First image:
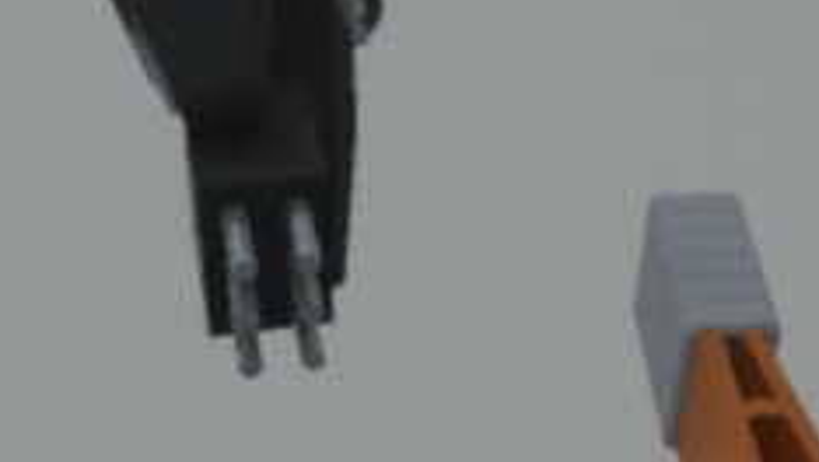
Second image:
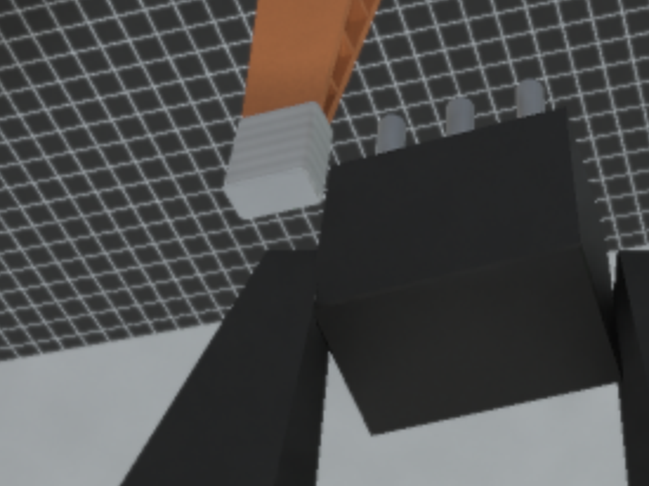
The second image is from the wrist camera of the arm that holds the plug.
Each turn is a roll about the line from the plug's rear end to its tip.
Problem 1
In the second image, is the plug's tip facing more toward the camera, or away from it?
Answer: Away
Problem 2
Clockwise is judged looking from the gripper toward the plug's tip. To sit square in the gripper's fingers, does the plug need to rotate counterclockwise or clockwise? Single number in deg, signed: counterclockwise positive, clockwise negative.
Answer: -17
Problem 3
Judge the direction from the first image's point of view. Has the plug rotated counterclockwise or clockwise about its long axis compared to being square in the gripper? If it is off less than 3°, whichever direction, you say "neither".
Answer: Clockwise
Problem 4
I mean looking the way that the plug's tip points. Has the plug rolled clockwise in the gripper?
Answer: No
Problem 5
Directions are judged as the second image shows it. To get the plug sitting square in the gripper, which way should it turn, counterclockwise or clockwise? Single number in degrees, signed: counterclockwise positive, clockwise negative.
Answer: -17
